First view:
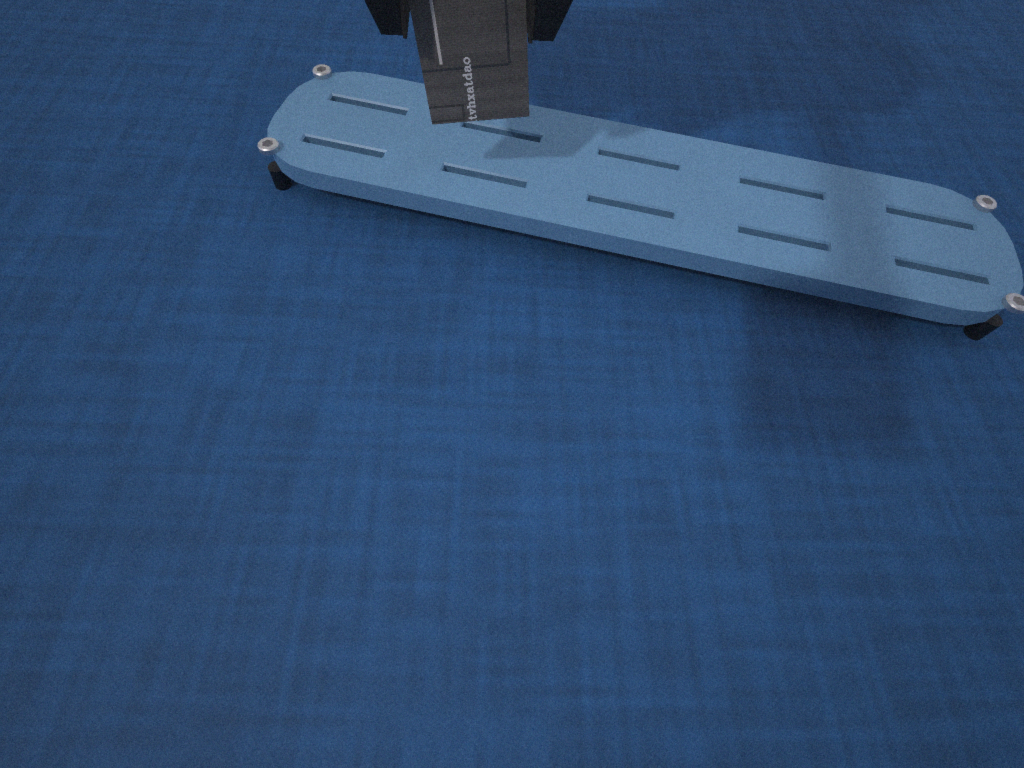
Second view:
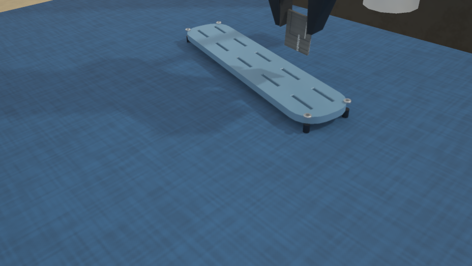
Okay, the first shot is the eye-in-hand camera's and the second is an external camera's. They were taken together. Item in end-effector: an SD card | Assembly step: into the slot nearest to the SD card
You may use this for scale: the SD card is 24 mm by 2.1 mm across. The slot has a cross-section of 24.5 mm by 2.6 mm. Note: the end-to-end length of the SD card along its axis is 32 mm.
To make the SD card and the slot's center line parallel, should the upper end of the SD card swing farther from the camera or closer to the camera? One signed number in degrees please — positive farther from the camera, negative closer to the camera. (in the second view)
7
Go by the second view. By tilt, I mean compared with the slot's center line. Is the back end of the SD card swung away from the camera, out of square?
No
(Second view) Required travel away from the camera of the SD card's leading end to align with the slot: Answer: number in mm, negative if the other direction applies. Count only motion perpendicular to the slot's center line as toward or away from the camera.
-2.9
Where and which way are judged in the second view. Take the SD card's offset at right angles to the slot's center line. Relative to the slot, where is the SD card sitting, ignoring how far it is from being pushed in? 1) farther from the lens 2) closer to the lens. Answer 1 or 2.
1
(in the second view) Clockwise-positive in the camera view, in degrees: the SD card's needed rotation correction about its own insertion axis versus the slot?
16°
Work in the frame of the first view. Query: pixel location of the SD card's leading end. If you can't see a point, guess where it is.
(480, 118)
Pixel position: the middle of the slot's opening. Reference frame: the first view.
(484, 175)
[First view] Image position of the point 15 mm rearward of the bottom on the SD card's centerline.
(473, 54)
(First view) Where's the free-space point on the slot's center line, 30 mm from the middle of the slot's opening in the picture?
(486, 69)
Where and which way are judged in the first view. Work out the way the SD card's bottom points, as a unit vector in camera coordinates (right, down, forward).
[0.06, 0.54, 0.84]
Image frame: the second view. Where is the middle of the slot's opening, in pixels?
(290, 73)
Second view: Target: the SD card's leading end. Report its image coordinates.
(296, 50)
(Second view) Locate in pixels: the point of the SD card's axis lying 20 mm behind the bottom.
(298, 28)
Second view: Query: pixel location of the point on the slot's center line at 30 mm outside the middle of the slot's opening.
(292, 40)
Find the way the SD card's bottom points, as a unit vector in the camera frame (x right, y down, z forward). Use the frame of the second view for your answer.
[-0.01, 0.74, 0.68]
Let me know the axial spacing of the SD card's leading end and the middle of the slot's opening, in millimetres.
20.6
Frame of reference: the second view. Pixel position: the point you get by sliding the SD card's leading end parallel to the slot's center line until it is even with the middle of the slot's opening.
(294, 72)
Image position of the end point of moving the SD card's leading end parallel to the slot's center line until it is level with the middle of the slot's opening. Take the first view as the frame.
(479, 186)
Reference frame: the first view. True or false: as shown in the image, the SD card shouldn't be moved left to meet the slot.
True
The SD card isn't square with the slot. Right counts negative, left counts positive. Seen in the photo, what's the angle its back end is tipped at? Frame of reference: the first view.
7°
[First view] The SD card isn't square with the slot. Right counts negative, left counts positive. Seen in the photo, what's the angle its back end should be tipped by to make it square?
-7°
